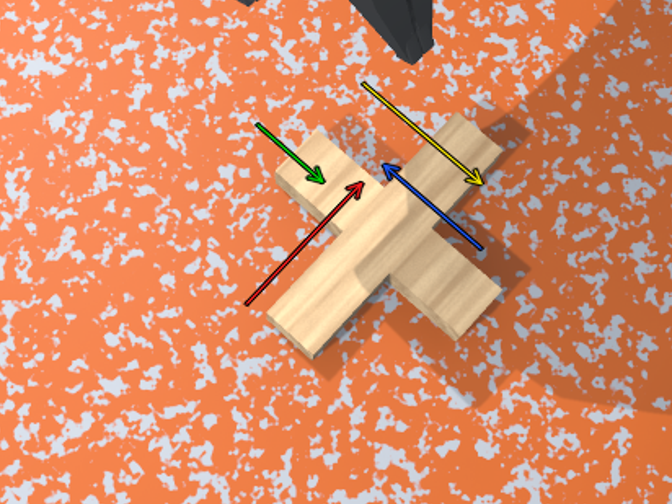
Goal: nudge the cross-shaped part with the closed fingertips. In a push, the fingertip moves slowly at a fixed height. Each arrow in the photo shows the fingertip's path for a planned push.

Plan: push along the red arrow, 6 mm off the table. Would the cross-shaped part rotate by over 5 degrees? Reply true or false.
true
